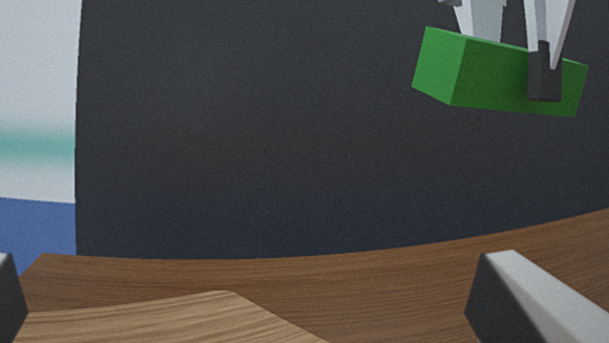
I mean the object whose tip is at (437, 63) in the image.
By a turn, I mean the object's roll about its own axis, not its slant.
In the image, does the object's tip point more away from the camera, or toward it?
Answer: toward

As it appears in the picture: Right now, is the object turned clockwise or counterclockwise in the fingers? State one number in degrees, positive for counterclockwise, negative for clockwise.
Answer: -18

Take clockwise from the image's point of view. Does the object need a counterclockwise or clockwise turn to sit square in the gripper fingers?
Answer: counterclockwise

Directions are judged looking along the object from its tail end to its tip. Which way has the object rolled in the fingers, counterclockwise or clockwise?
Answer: counterclockwise

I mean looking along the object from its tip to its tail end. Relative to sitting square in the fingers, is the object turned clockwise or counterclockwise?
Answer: clockwise
